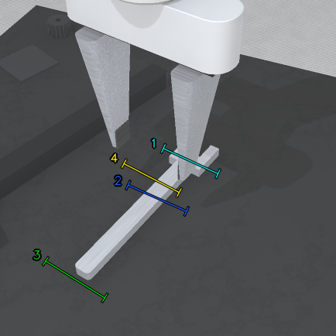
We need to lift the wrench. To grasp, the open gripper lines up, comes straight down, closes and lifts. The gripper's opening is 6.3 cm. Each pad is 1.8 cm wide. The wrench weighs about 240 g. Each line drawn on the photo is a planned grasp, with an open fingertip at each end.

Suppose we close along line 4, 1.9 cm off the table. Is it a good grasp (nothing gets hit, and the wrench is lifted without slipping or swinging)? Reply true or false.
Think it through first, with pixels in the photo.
Open fingertips: (123, 163) and (179, 192)
Way in: clear.
Between the pads: nothing. They close 0.9 cm short of it.
Answer: false
